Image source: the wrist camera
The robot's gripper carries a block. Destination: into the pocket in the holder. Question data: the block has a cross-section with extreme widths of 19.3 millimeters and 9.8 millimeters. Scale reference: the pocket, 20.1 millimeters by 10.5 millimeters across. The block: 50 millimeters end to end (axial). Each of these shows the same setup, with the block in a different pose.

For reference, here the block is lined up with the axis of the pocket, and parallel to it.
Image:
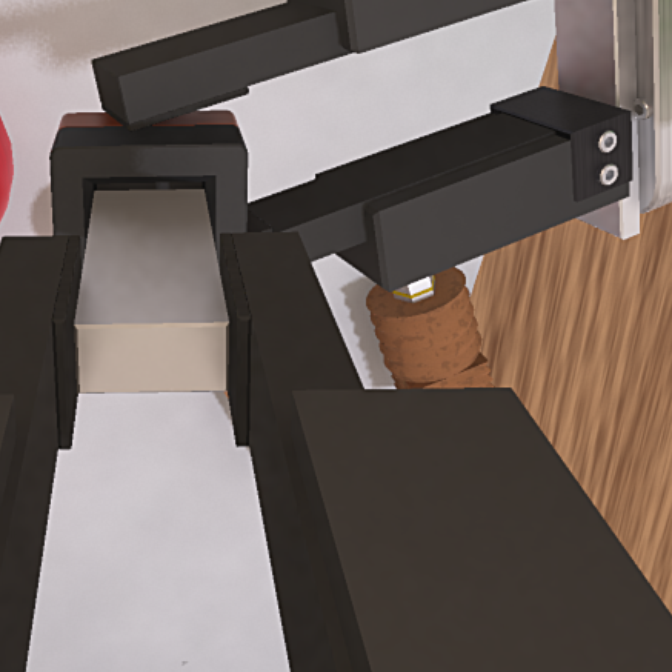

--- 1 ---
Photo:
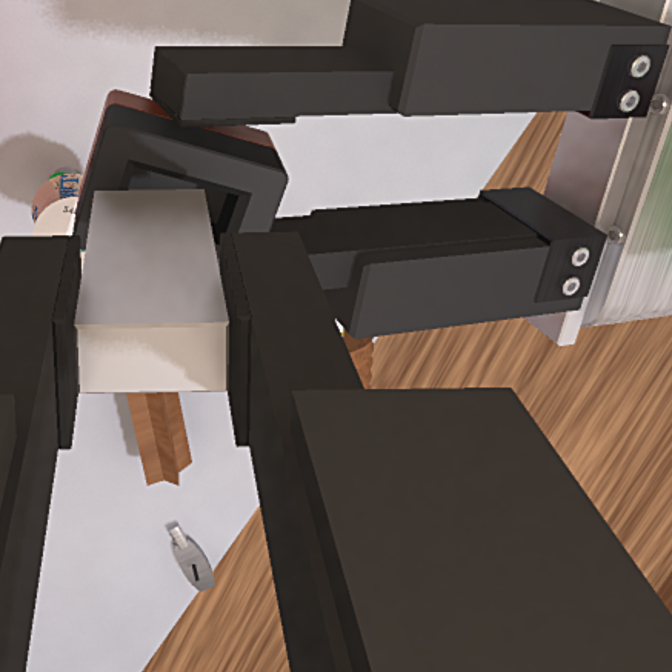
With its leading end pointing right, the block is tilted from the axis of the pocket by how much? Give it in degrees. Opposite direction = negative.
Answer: 1

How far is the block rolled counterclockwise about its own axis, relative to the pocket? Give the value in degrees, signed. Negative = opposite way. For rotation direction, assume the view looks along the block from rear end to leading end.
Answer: 17

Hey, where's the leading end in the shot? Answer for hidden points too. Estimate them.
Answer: (149, 215)

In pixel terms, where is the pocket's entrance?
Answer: (179, 210)

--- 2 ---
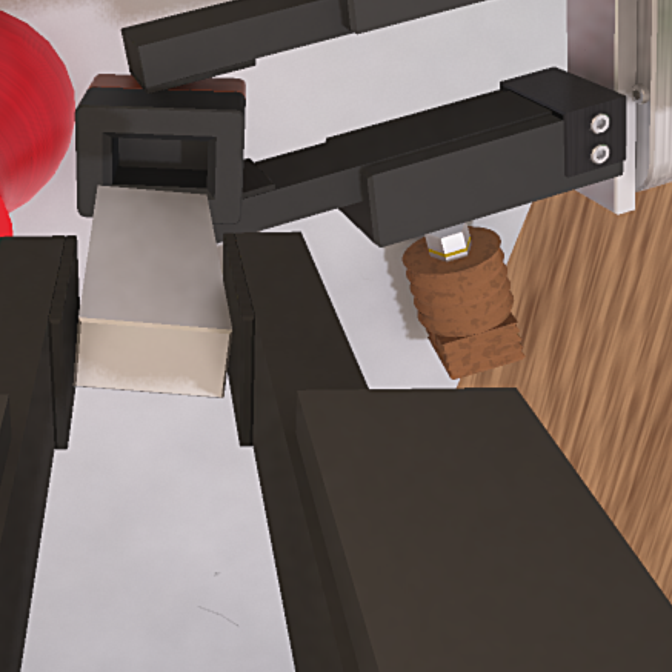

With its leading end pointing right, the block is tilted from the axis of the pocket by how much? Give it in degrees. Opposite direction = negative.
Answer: -6

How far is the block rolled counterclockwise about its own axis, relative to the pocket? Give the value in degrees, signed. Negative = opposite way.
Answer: -5

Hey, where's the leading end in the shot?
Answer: (149, 215)

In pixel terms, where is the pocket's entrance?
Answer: (158, 166)

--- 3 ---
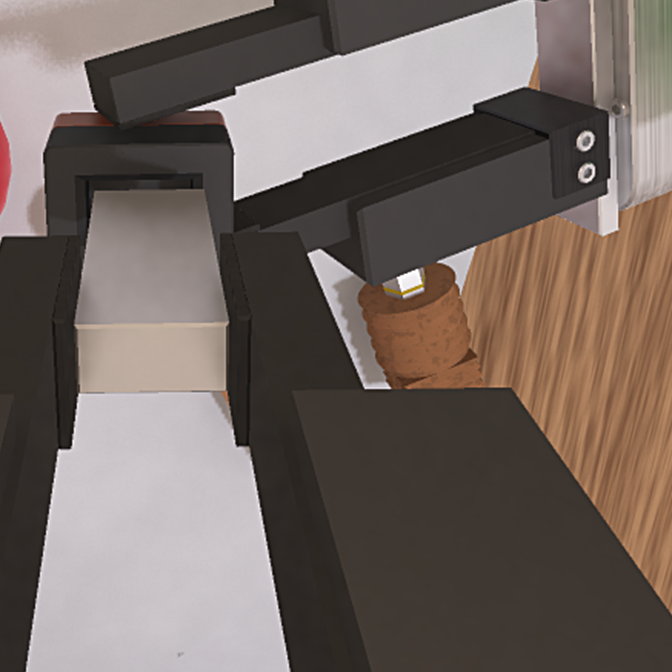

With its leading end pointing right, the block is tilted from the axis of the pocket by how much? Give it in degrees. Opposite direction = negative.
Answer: 0

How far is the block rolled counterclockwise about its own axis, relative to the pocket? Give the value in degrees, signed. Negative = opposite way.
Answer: 0

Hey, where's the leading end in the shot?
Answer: (149, 215)

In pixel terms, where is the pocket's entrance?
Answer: (139, 210)

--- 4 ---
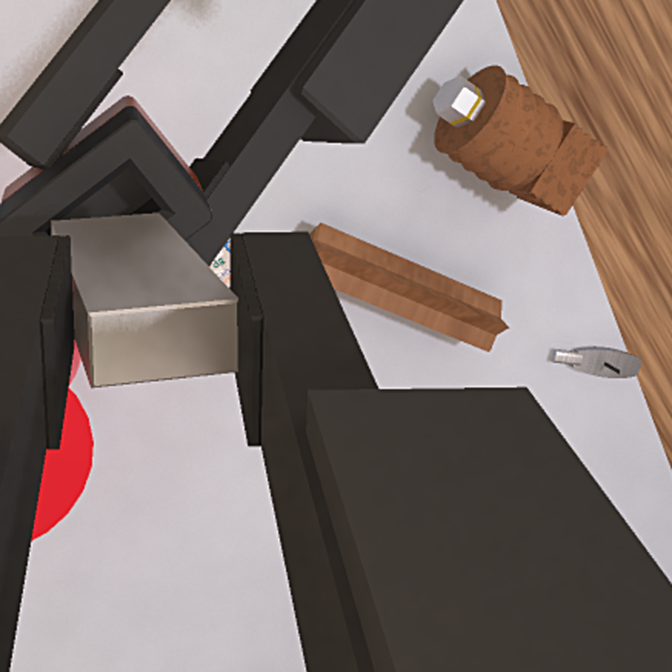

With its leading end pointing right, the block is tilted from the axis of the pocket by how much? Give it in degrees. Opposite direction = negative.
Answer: -8

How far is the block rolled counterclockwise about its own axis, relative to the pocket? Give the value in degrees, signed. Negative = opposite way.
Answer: -37

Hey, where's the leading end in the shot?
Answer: (106, 243)

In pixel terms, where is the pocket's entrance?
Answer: (103, 223)

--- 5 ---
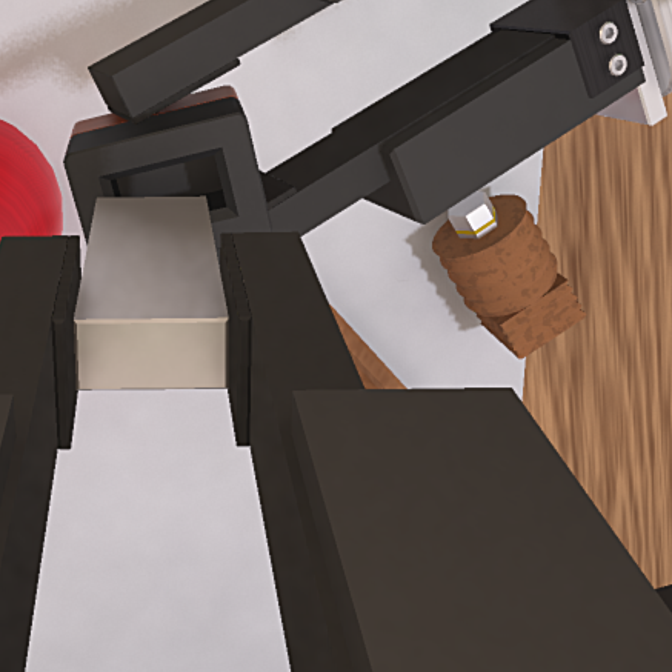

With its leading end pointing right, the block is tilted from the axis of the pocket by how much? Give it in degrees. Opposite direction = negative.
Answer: 0

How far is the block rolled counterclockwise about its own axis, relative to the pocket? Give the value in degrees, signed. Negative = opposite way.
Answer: -13

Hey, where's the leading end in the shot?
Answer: (151, 222)

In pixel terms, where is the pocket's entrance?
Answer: (168, 196)

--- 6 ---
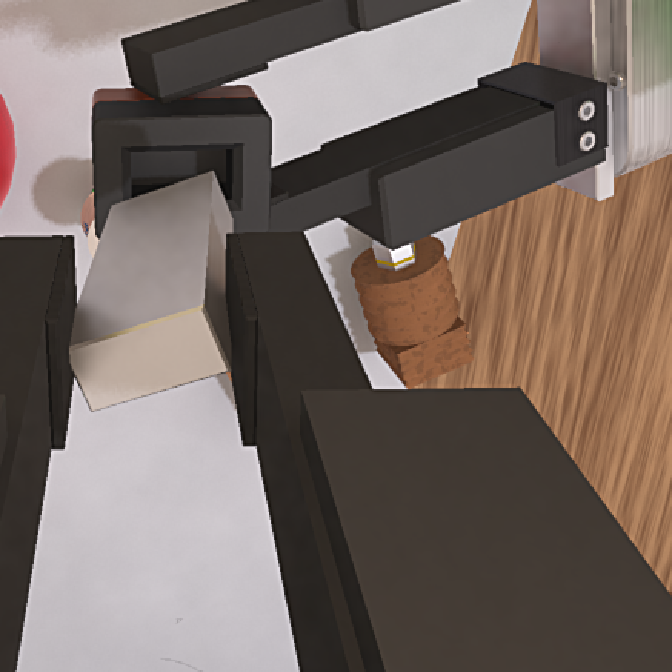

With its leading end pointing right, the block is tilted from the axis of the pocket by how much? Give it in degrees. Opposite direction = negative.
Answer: 8

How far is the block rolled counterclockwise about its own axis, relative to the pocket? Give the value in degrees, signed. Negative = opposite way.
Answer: 21

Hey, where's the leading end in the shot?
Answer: (172, 211)

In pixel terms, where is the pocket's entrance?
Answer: (182, 179)

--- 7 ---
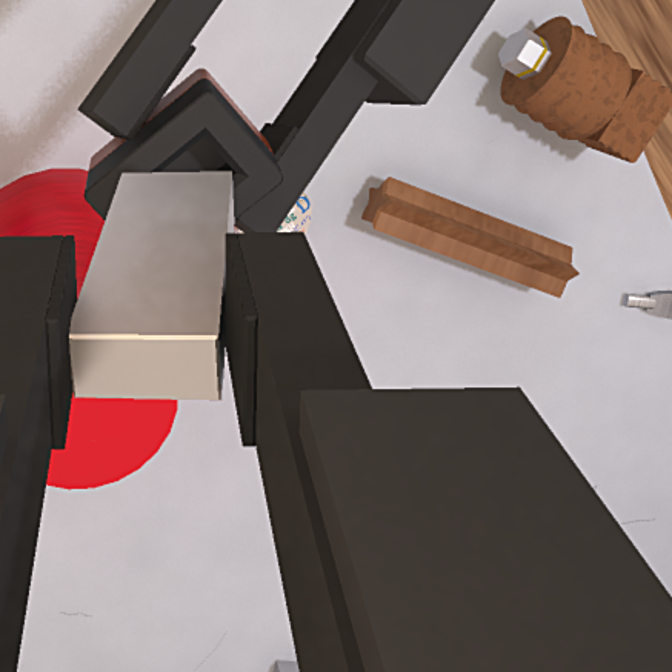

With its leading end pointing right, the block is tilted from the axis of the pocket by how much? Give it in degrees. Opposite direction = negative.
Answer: 8

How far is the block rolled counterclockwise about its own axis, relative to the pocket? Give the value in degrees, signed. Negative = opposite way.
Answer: -37

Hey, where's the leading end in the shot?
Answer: (178, 196)

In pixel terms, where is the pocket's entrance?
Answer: (183, 187)
